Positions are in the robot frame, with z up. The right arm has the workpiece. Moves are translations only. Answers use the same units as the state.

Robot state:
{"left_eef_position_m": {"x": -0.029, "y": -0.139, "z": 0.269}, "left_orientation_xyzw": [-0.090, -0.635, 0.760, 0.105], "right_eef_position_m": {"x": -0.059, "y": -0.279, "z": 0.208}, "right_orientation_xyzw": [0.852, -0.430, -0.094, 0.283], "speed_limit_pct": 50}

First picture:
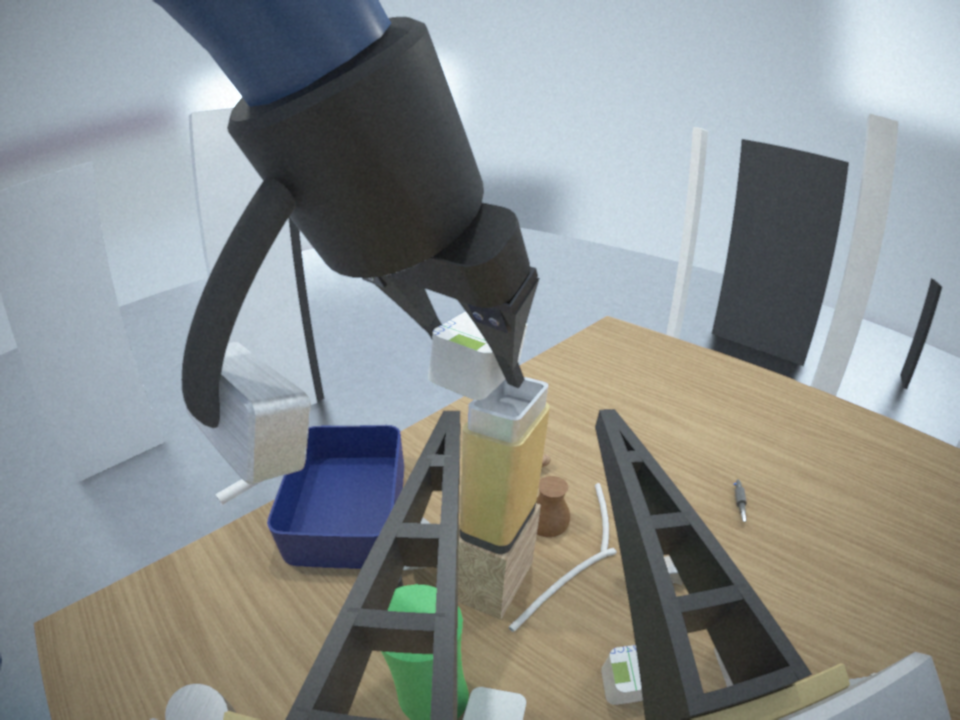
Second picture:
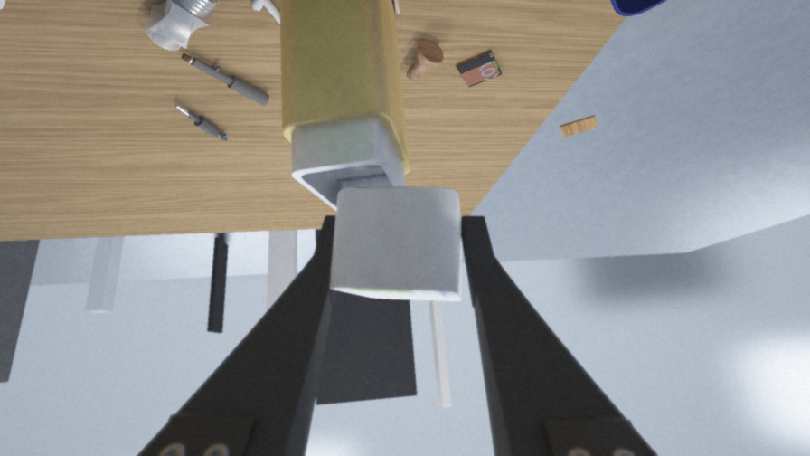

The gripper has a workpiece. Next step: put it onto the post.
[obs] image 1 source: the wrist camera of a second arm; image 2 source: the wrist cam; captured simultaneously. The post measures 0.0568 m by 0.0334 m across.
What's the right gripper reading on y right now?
-0.279
